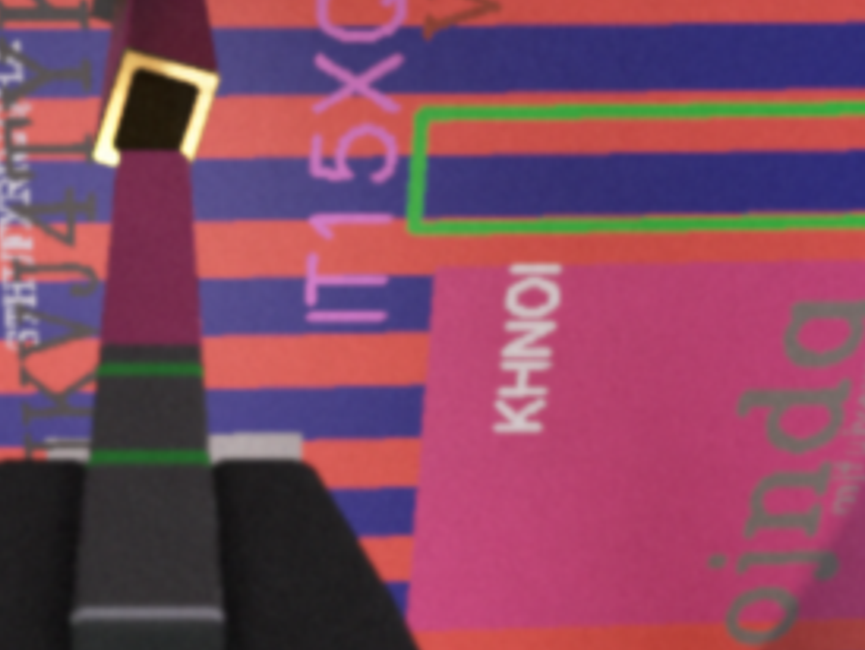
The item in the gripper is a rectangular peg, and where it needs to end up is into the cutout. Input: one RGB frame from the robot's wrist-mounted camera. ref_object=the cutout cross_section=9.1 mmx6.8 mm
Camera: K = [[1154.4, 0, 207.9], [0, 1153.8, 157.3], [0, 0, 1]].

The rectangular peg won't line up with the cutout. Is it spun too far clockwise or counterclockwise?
It's spun 16° too far counterclockwise.
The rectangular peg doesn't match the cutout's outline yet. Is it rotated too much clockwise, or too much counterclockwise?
It's rotated too much counterclockwise.
